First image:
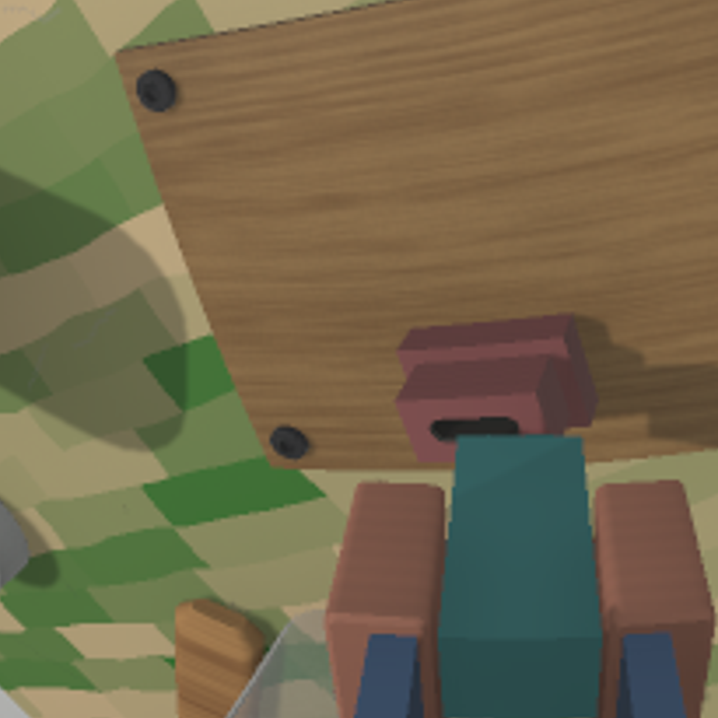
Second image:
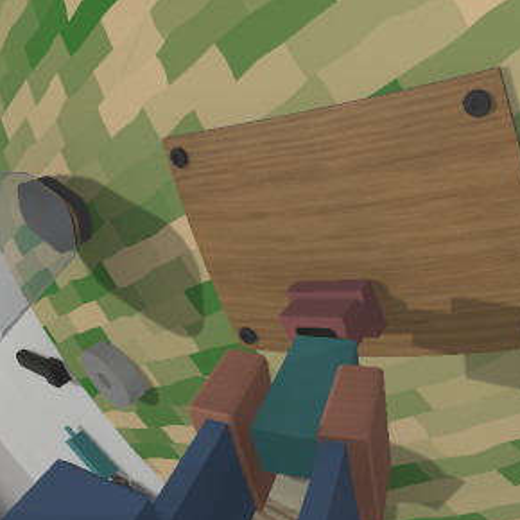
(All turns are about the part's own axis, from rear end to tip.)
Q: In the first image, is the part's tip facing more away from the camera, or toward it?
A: Away
